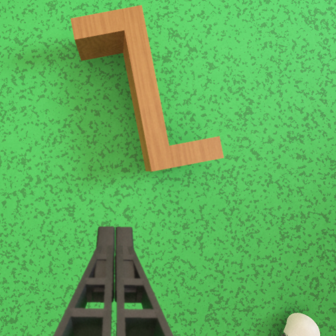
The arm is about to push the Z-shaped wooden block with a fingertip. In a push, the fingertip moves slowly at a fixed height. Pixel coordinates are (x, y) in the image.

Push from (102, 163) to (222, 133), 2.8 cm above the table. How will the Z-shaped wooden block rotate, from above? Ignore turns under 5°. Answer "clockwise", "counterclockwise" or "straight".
counterclockwise
